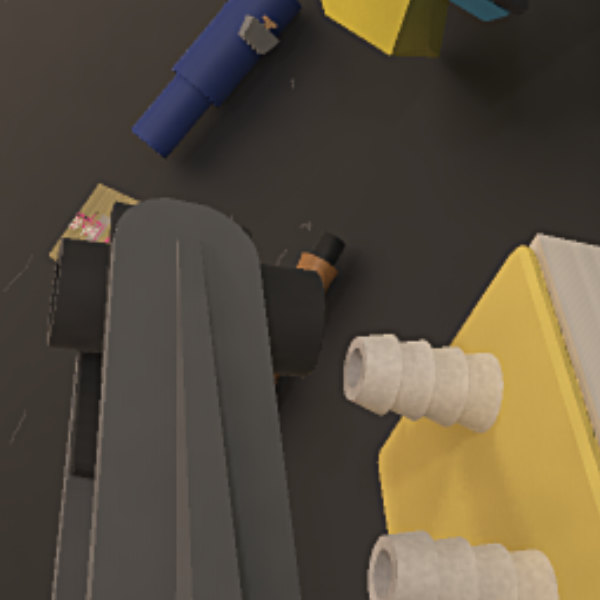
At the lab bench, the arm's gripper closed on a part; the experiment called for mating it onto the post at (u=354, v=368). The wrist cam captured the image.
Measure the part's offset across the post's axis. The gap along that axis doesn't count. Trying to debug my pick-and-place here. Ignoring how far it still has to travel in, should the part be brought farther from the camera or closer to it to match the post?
Closer
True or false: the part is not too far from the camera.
False
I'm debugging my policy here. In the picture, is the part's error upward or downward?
Upward
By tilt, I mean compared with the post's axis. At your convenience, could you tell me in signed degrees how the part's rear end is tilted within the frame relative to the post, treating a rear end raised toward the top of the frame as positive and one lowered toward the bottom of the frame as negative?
-4°
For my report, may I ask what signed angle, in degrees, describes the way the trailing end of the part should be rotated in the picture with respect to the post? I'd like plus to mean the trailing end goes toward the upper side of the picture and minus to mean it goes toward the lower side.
+4°
